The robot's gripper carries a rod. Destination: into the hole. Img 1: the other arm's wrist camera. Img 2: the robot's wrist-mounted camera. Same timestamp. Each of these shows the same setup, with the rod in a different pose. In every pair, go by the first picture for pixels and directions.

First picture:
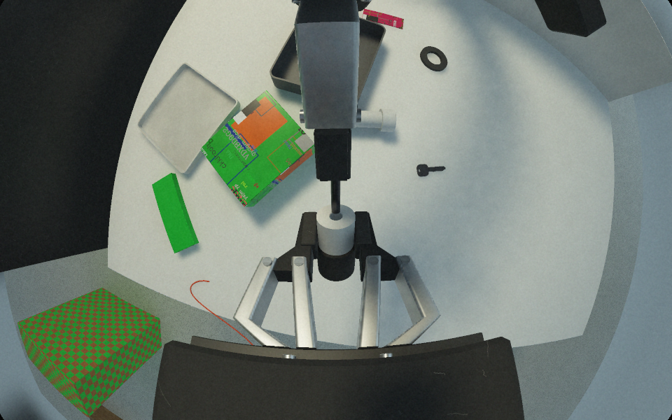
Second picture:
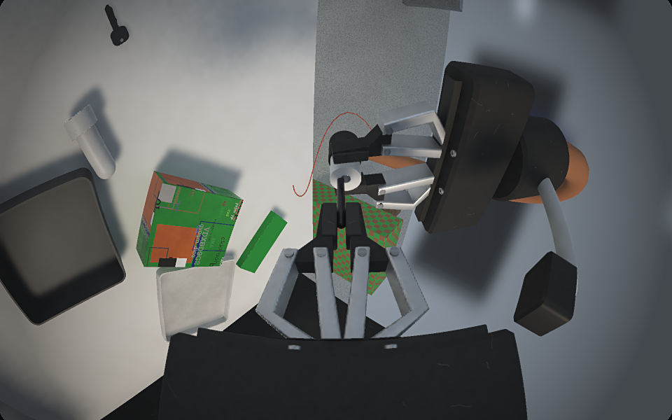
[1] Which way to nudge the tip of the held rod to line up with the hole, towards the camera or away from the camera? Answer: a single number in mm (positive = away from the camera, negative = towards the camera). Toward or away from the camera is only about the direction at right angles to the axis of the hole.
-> -3.1

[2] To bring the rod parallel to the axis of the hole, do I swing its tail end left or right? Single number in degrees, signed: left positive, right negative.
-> 0

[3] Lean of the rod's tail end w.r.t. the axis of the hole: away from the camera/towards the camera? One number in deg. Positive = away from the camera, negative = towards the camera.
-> 0

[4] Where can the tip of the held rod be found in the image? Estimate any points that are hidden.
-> [335, 211]

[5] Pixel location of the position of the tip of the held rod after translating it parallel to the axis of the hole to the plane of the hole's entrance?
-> [335, 212]

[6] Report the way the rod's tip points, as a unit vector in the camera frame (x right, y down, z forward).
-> [0.01, 0.78, 0.63]

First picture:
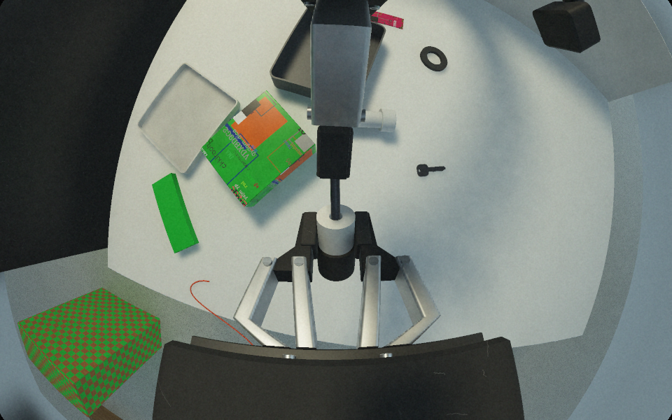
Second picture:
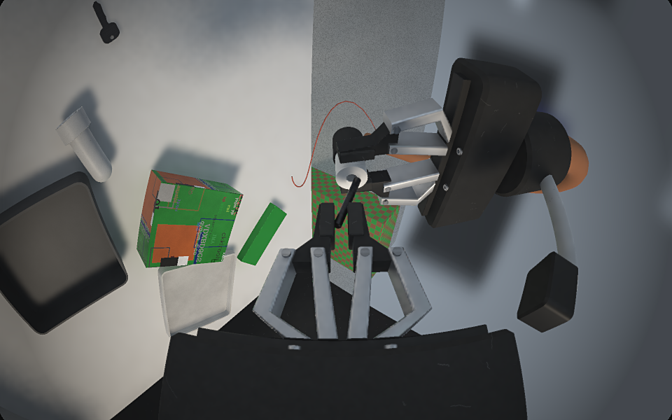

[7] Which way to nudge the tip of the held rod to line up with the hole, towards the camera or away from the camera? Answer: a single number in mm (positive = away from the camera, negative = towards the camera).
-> 3.7

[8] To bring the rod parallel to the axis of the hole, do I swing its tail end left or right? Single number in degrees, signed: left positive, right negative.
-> 0

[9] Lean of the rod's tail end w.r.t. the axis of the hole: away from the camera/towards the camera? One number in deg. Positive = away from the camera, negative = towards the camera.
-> 22

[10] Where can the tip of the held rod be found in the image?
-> [335, 219]

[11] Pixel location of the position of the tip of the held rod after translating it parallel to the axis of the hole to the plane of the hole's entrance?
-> [335, 220]

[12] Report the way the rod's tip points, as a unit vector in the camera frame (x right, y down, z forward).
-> [0.01, 0.96, 0.29]
